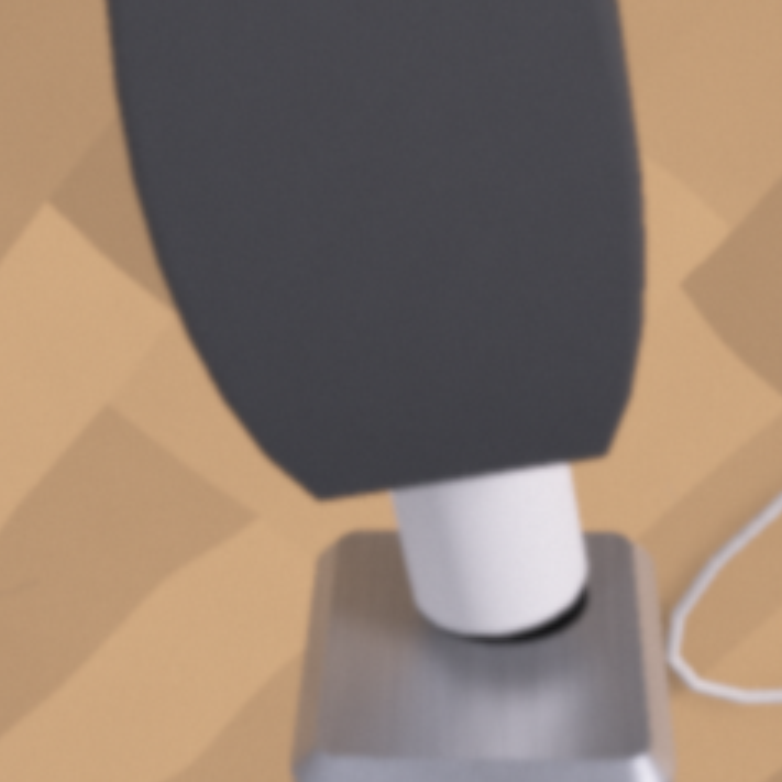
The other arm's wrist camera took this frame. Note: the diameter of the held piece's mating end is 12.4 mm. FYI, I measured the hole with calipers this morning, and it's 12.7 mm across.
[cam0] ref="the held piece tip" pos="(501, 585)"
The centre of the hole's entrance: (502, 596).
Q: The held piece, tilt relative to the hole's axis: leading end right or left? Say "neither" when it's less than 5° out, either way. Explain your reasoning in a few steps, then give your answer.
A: Leading end at (501, 585)
30 mm back along its center line: (419, 190)
If it were straight, that would be at (507, 180)
The difference has a component of 87.7 px left
At about 16.01 px/mm, that's 87.7 / 16.01 = 5.5 mm
Its rear end leans asin(5.5 / 30) = 11° that way, so its leading end points right
So: right
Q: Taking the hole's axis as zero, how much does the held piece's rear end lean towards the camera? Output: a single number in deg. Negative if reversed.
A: +1
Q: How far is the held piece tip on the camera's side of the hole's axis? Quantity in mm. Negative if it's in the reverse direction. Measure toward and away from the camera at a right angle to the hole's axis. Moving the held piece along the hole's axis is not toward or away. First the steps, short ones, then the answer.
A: Leading end at (501, 585), hole at (502, 596)
Gap along the axis ≈ 2.6 mm
Pushed straight in, it lands at (500, 615)
Its miss has a component of 19.6 px closer to the camera
Scale that way ≈ 7.61 px/mm
Offset = 19.6 / 7.61 = 2.6 mm
So: +2.6
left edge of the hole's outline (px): (416, 594)
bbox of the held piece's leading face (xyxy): [421, 539, 582, 633]
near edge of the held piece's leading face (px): (500, 632)
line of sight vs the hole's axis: 57°
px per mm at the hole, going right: 13.6
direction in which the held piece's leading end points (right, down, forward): [0.19, 0.76, 0.62]
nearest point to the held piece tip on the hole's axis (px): (503, 566)
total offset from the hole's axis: 2.6 mm
